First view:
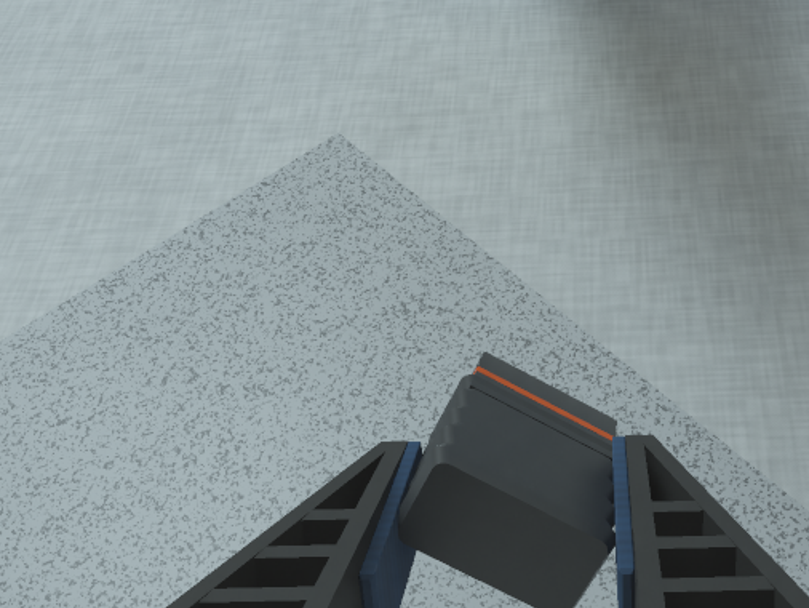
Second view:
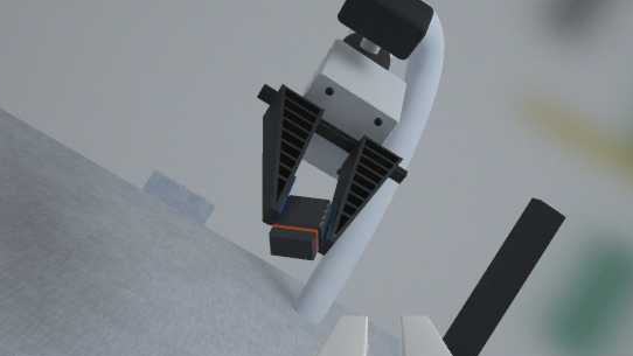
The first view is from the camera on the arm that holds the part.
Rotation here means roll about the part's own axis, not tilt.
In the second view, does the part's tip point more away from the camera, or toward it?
toward

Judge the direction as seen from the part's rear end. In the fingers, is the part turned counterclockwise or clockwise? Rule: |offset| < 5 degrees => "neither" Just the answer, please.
clockwise

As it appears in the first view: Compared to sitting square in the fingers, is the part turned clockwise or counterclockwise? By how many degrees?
clockwise, 30.4 degrees
